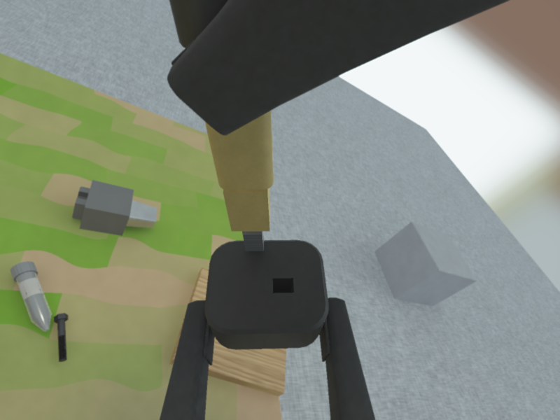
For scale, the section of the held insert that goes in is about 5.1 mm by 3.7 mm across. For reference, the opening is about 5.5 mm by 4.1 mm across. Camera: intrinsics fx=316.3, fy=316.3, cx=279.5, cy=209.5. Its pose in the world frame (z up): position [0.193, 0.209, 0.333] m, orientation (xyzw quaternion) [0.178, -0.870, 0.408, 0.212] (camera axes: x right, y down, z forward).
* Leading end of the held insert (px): (255, 246)
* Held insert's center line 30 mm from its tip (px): (245, 167)
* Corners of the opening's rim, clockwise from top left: (272, 278), (293, 278), (294, 292), (273, 293)
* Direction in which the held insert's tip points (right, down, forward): [0.01, 0.64, 0.77]
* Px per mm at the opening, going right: 3.8
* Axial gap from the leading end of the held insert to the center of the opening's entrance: 0 mm
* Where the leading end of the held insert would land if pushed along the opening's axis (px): (255, 246)
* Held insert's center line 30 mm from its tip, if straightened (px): (250, 173)
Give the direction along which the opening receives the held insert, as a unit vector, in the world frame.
[-0.44, -0.26, -0.86]
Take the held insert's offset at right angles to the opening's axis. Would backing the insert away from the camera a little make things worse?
Yes
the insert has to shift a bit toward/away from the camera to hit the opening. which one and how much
toward, 12 mm
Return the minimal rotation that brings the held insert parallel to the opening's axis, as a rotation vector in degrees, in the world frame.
[-2, -3, 2]
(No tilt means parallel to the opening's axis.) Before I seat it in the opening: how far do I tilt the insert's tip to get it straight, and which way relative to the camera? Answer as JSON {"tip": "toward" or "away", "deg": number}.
{"tip": "away", "deg": 3}
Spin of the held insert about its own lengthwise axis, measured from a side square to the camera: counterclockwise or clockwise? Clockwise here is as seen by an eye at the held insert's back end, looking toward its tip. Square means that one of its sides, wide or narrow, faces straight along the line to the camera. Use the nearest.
Clockwise
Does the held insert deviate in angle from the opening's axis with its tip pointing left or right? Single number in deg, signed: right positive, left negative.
2
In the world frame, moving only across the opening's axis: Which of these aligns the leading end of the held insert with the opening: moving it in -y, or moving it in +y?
+y
